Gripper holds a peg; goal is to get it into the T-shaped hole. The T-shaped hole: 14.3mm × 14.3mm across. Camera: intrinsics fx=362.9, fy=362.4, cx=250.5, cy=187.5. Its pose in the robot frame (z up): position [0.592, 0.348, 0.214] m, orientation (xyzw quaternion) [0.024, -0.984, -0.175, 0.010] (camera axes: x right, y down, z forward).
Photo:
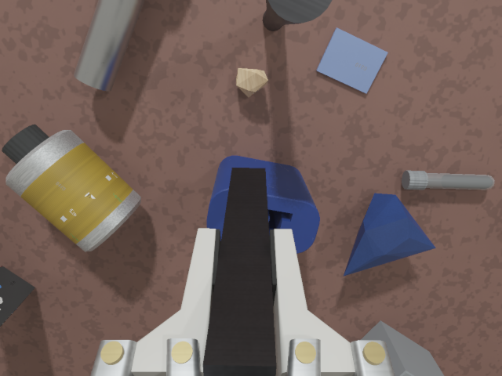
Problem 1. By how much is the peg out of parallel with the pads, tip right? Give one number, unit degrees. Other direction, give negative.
1

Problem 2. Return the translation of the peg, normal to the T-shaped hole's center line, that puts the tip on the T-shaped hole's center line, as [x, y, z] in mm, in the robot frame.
[-13.7, 23.7, 0.0]

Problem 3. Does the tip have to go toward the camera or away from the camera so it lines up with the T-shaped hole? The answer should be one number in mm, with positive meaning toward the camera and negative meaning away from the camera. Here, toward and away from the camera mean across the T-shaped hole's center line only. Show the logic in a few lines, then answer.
Tip at (248, 182), T-shaped hole at (274, 224)
Gap along the axis ≈ 9.2 mm
Pushed straight in, it lands at (248, 176)
Its miss has a component of 51.0 px toward the camera
Scale that way ≈ 2.0 px/mm
Offset = 51.0 / 2.0 = 25.5 mm
=> -25.5

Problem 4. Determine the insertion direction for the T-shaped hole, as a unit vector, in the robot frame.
[0.00, 0.00, -1.00]

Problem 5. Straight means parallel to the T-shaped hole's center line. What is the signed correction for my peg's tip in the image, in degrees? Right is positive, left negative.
-2°

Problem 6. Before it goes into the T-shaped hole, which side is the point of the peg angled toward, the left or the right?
It's angled toward the right.

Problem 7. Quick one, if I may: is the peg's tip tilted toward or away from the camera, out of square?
Toward

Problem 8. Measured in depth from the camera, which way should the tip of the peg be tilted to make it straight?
Away from the camera

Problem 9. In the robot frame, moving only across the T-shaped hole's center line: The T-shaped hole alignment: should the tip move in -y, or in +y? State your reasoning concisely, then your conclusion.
Move right ≈ 9.7 mm, along [-0.99, -0.16, 0.00]
Move away from the camera ≈ 25.5 mm, along [-0.16, 0.99, 0.00]
y: 9.7 × -0.16 + 25.5 × 0.99 = 23.7 mm
=> +y

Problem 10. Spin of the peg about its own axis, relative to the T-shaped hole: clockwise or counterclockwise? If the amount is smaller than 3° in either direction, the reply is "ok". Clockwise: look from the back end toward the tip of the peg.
counterclockwise

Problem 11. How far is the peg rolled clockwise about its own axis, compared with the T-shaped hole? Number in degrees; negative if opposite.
-10

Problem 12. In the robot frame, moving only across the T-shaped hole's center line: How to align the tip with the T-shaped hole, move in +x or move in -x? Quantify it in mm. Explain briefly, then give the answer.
Move right ≈ 9.7 mm, along [-0.99, -0.16, 0.00]
Move away from the camera ≈ 25.5 mm, along [-0.16, 0.99, 0.00]
x: 9.7 × -0.99 + 25.5 × -0.16 = -13.7 mm
=> 13.7 mm -x

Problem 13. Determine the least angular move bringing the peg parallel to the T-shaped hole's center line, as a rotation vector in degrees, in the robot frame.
[7, -1, 0]
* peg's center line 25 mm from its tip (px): (247, 212)
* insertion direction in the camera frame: [-0.01, -0.35, 0.94]
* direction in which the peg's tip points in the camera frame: [0.01, -0.45, 0.89]
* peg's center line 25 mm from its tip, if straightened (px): (248, 205)
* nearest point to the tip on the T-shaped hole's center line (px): (276, 233)
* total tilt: 7°
